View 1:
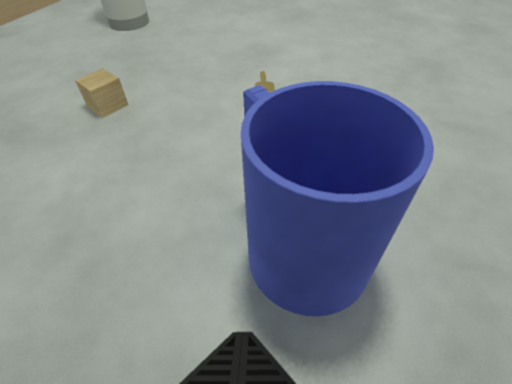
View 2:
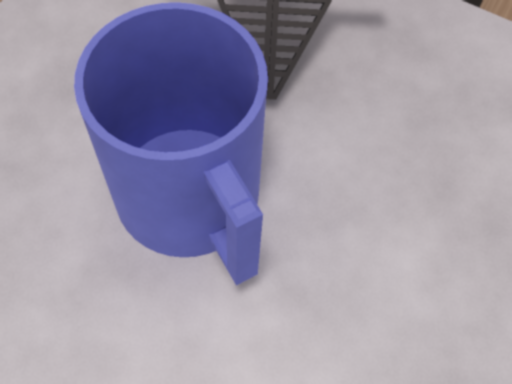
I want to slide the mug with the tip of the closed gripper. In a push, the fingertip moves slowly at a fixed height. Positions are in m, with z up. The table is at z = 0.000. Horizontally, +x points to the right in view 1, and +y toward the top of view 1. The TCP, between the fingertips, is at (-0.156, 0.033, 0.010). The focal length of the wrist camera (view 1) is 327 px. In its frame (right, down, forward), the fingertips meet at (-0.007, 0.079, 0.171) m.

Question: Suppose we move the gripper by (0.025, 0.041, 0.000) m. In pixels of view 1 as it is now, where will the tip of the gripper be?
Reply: (285, 271)

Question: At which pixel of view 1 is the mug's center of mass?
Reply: (309, 207)

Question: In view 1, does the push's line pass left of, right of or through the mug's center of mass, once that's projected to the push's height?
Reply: Through it

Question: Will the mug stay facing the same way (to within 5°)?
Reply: Yes.

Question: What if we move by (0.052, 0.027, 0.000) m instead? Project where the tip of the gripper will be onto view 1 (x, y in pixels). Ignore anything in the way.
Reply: (334, 292)
